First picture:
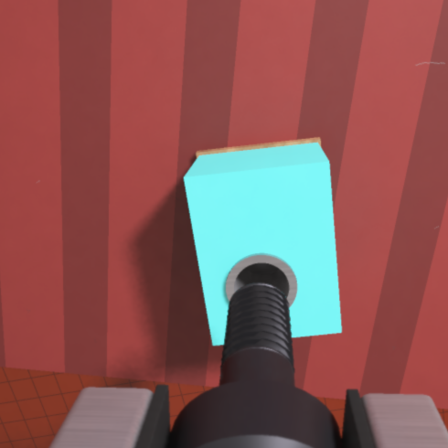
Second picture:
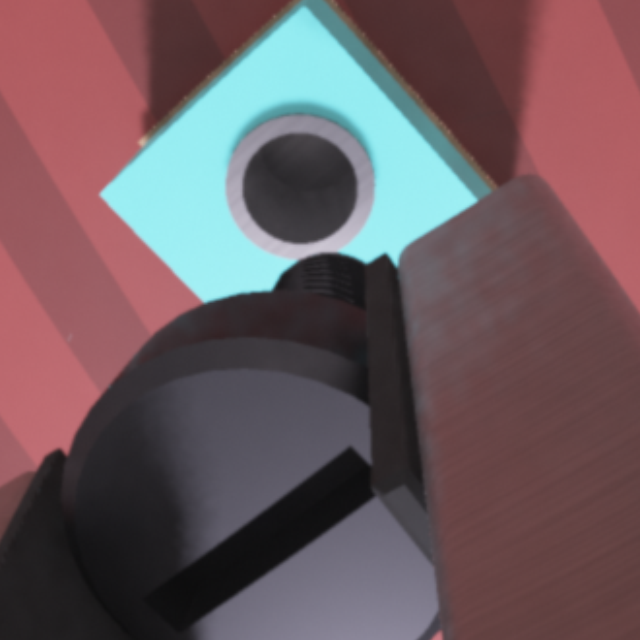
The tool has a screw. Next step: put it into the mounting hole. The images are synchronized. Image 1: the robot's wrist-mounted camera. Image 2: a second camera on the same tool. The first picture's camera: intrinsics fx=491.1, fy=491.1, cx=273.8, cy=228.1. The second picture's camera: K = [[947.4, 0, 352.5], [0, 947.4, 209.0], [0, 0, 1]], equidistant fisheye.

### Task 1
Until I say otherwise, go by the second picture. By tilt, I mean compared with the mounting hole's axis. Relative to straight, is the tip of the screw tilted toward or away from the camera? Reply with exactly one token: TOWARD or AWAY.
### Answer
AWAY

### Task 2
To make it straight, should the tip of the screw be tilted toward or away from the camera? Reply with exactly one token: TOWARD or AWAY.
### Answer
TOWARD

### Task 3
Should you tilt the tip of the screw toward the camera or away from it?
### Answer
toward

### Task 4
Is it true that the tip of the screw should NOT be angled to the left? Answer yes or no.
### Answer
no

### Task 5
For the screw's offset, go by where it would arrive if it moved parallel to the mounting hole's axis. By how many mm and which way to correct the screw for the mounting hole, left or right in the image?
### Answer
6 mm left

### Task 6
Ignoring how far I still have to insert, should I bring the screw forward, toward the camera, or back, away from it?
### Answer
I should bring it forward.

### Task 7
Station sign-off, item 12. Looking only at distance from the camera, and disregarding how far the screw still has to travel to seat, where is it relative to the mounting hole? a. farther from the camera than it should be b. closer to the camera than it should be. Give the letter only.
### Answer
a

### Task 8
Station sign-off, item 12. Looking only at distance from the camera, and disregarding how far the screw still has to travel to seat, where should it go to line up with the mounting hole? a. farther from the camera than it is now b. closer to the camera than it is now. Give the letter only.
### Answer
b
